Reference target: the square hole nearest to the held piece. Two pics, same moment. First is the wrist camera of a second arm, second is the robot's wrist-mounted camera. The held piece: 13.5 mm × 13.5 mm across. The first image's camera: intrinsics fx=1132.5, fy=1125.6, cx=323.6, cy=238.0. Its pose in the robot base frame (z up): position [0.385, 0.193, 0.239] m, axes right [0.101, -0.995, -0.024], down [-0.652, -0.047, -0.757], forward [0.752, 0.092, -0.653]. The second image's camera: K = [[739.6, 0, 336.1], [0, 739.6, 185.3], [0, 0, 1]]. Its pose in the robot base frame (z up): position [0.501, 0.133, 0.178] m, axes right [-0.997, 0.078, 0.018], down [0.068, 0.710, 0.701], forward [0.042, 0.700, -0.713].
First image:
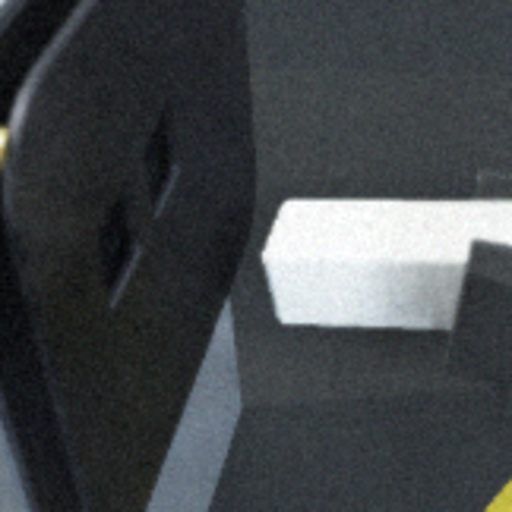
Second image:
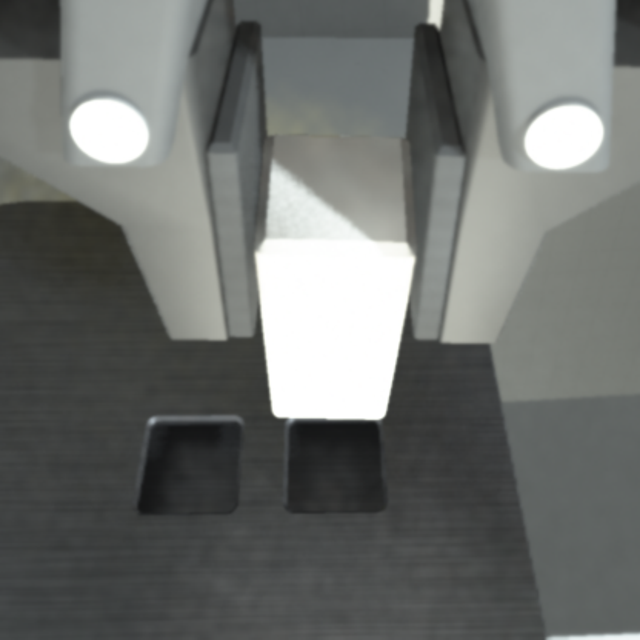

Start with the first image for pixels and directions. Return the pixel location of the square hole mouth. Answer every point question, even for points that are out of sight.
(120, 243)
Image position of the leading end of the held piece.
(279, 261)
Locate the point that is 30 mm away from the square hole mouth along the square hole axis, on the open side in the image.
(316, 265)
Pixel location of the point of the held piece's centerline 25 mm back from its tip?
(447, 265)
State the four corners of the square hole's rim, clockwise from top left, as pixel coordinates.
(129, 178), (141, 247), (112, 308), (97, 238)
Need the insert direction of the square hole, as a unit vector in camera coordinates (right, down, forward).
[-0.98, -0.11, 0.16]
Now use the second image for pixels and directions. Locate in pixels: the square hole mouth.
(334, 461)
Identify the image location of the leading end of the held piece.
(329, 367)
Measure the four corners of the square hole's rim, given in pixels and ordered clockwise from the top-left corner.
(288, 418), (379, 417), (384, 508), (286, 510)
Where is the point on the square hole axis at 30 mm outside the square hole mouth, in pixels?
(338, 348)
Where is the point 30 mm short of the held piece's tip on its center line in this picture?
(335, 232)
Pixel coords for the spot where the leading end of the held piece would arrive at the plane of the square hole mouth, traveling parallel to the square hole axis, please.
(327, 455)
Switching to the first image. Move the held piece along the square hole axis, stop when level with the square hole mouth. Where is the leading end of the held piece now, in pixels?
(123, 243)
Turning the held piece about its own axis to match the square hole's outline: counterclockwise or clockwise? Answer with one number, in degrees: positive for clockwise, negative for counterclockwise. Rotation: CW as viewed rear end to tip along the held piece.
-2
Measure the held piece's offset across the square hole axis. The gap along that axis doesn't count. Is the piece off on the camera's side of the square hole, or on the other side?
the other side
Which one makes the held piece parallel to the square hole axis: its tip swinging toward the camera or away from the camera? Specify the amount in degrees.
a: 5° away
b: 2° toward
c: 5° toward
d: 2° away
c
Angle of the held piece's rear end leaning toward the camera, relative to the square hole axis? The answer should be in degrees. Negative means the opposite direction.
5
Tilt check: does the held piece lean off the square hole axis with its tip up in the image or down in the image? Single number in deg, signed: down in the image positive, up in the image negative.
5
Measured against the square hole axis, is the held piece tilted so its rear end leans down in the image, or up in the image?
up
